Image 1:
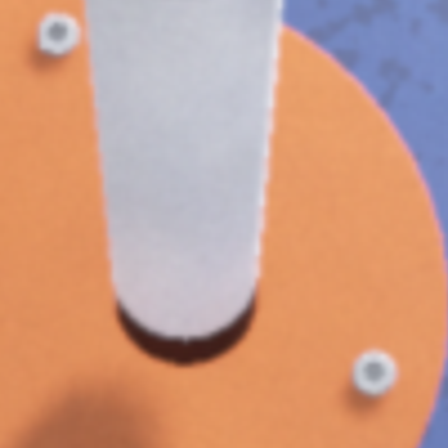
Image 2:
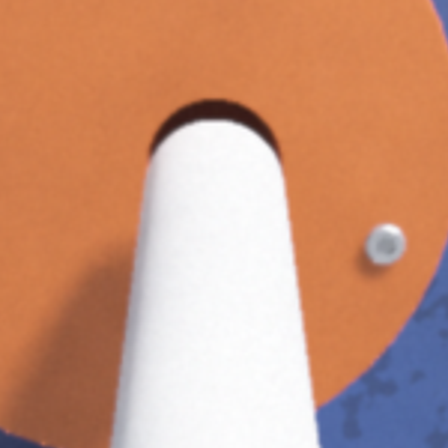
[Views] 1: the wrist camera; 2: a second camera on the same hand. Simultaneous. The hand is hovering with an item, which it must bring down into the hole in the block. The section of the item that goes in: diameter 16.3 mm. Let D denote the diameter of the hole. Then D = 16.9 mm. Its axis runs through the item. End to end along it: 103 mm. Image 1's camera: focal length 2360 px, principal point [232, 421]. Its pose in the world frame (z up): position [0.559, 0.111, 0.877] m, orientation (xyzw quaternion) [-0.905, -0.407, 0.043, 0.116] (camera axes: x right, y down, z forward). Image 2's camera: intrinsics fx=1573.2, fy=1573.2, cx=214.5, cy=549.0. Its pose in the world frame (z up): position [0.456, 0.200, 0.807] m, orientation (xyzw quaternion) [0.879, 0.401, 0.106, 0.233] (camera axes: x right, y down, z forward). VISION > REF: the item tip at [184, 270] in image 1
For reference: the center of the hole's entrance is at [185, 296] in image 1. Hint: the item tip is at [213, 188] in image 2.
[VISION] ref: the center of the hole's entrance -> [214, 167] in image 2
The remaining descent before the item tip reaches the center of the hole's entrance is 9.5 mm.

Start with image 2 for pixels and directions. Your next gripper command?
It's lined up and straight, so push it straight in.
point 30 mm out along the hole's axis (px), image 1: [184, 210]
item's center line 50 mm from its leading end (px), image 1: [183, 101]
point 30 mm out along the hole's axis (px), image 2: [214, 246]
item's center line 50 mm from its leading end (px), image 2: [214, 351]
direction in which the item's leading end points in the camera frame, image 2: [0.00, -0.49, 0.87]
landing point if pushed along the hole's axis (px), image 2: [213, 165]
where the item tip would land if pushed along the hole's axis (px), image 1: [184, 295]
